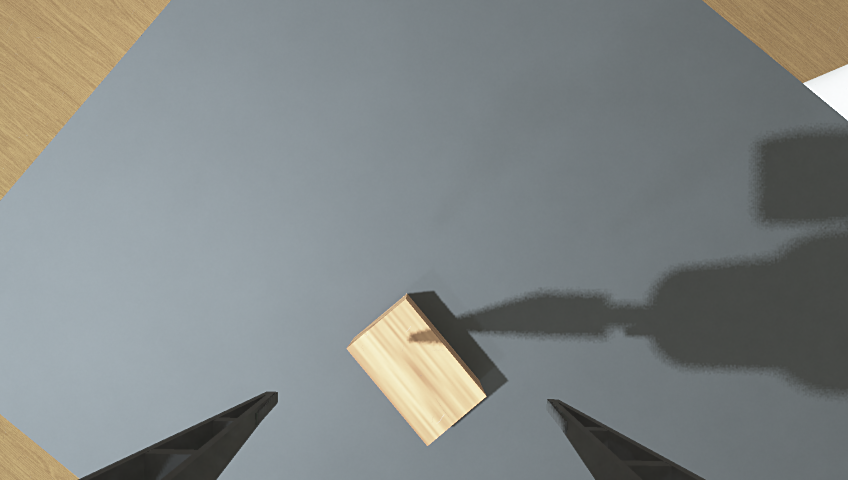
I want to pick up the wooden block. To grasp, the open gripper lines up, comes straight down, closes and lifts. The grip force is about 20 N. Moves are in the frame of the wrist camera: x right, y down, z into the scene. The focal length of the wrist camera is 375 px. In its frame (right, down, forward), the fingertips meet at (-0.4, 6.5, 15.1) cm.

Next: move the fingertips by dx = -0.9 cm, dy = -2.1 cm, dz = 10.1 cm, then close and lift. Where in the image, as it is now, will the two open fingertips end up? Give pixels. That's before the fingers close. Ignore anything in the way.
(324, 302) and (484, 307)

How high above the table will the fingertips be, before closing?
0.6 cm

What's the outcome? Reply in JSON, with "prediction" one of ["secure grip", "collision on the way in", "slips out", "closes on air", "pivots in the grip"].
{"prediction": "slips out"}

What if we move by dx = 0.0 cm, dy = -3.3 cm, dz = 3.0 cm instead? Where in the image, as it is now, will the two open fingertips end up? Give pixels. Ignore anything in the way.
(302, 302) and (526, 309)

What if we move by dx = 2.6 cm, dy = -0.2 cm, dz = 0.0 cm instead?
(342, 392) and (609, 399)

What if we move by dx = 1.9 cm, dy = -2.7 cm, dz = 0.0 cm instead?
(326, 329) and (594, 337)

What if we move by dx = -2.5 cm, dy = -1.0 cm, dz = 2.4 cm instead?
(243, 353) and (476, 360)

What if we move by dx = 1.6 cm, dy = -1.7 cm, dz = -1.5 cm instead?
(307, 366) and (605, 374)

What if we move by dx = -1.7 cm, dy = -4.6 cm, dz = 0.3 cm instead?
(239, 282) and (503, 291)

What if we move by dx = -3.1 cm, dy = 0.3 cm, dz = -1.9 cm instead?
(169, 428) and (477, 436)
